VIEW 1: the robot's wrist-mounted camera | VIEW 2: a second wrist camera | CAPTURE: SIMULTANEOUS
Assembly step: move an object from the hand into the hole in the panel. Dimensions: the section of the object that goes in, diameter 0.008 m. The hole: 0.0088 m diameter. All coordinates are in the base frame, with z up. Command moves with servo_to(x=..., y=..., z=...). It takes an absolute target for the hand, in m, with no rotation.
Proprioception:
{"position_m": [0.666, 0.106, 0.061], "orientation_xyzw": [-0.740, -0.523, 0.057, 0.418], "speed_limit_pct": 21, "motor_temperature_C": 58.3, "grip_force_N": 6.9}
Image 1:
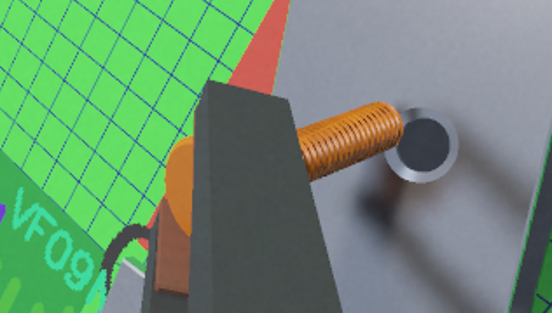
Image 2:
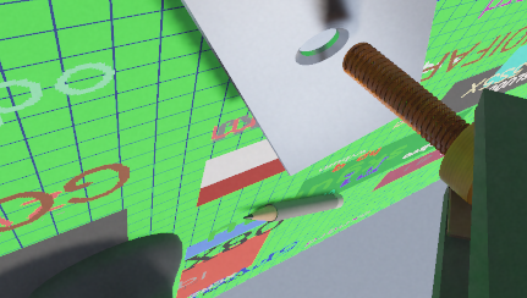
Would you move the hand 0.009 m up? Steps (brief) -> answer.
Now at [0.666, 0.106, 0.061]
Move by [0.000, 0.000, 0.009]
x: 0.666 + 0.000 = 0.666
y: 0.106 + 0.000 = 0.106
z: 0.061 + 0.009 = 0.070
=> servo_to(x=0.666, y=0.106, z=0.070)
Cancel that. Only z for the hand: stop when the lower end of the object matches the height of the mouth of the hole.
servo_to(x=0.666, y=0.106, z=0.057)
